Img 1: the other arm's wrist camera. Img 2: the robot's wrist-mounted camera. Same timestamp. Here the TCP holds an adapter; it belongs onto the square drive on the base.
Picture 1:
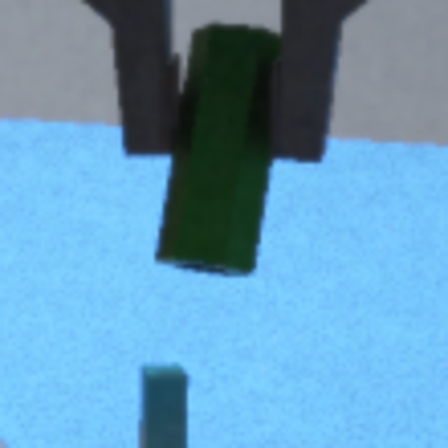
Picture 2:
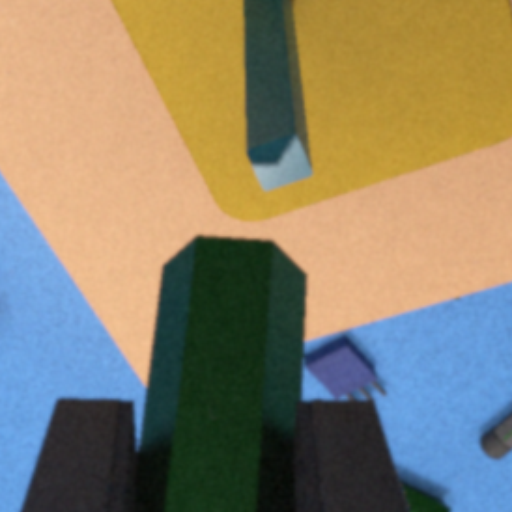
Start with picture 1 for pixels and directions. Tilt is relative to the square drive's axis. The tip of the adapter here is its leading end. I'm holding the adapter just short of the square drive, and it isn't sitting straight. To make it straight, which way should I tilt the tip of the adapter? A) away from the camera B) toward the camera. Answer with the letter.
A
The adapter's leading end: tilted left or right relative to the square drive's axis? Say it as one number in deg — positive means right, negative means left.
-7
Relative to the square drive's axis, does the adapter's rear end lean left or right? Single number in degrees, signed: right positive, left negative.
+7
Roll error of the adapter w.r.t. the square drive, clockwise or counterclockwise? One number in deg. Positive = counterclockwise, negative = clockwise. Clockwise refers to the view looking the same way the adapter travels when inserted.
-23
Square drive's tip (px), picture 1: (164, 369)
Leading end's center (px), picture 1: (203, 268)
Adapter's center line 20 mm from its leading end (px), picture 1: (223, 147)
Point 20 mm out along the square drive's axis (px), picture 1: (167, 250)
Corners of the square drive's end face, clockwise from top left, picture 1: (139, 364), (179, 363), (189, 375), (148, 376)
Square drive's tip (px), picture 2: (279, 163)
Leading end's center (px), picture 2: (234, 267)
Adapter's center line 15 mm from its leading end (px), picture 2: (223, 400)
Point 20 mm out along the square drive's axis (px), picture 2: (286, 269)
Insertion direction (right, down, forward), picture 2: [0.01, -0.63, 0.77]
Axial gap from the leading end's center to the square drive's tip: 16.8 mm
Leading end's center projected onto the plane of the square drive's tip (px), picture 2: (234, 179)
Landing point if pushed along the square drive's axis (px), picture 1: (200, 368)
